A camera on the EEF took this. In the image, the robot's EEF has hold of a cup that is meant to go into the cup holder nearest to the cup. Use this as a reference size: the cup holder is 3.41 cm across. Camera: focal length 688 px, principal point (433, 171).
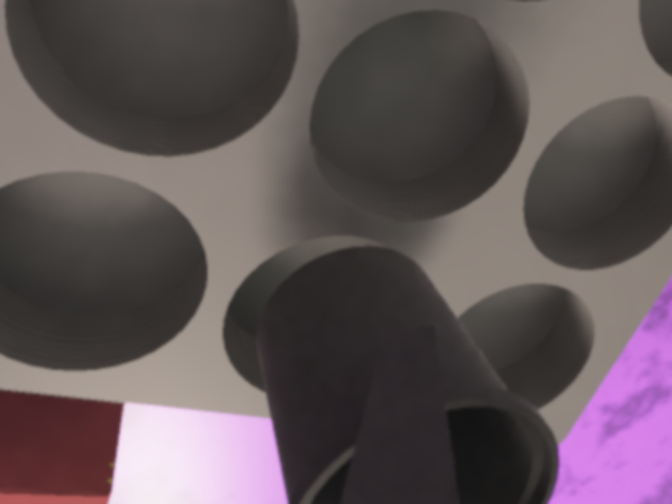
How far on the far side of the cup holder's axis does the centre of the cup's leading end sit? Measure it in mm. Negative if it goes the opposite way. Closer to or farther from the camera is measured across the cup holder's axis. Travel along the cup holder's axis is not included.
-5.8

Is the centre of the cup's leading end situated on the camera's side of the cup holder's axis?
Yes

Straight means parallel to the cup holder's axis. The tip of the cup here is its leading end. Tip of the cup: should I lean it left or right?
Right.

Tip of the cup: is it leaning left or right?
Left.

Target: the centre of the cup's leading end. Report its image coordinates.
(350, 325)

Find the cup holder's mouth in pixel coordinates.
(329, 323)

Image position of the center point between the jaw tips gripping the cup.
(434, 467)

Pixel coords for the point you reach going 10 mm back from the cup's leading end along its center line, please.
(368, 368)

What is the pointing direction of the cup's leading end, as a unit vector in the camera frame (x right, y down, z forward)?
[-0.36, -0.42, 0.83]

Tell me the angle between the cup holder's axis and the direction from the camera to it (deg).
40°

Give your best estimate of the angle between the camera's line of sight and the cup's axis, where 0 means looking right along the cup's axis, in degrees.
41°

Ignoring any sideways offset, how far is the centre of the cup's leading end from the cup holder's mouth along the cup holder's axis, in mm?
8.6 mm

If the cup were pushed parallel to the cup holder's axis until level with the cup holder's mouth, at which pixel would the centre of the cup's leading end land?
(340, 291)

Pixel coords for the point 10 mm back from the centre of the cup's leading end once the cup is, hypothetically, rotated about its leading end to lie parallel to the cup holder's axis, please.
(363, 370)

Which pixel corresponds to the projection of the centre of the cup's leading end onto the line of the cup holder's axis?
(338, 358)

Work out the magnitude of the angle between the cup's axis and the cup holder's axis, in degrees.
4°
